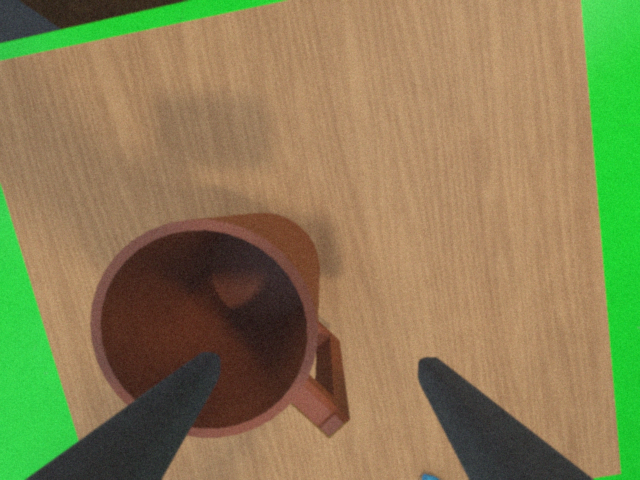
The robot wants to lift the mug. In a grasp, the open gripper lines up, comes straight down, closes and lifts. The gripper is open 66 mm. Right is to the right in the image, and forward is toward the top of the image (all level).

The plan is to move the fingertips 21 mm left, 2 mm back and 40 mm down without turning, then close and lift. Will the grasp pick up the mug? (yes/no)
yes
